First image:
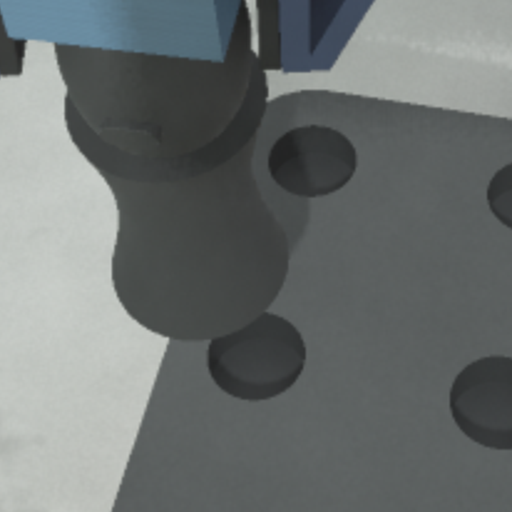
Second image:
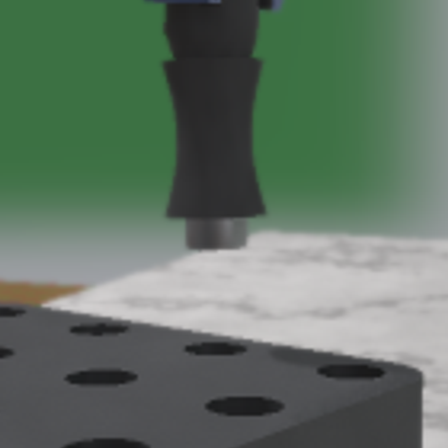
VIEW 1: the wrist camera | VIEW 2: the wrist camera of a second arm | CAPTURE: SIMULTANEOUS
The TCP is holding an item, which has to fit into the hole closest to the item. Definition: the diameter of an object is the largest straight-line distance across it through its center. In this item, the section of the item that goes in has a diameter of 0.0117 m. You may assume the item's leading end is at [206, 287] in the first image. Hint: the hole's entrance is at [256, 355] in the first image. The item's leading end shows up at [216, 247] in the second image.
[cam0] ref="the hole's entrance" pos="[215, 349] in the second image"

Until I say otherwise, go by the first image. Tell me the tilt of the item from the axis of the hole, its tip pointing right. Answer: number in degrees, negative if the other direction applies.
1
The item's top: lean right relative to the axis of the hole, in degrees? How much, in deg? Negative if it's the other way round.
-1
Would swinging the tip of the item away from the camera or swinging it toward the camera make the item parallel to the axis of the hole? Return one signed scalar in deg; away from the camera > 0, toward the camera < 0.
-3
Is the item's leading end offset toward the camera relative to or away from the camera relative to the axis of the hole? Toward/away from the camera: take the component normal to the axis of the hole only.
Toward
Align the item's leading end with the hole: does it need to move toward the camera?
No
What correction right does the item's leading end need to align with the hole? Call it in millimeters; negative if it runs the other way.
5
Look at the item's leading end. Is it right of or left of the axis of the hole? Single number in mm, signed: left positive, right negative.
5
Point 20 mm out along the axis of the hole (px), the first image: [244, 261]
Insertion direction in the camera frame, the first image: [0.04, 0.72, 0.70]
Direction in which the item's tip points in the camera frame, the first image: [0.06, 0.68, 0.73]
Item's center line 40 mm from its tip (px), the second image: [212, 36]
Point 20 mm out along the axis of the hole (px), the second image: [217, 241]
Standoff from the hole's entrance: 18 mm
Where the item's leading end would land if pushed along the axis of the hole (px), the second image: [215, 343]
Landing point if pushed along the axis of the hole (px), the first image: [219, 372]
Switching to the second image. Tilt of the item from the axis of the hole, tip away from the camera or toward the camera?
Toward
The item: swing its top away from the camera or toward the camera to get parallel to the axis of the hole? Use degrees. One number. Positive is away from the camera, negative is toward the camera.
-2
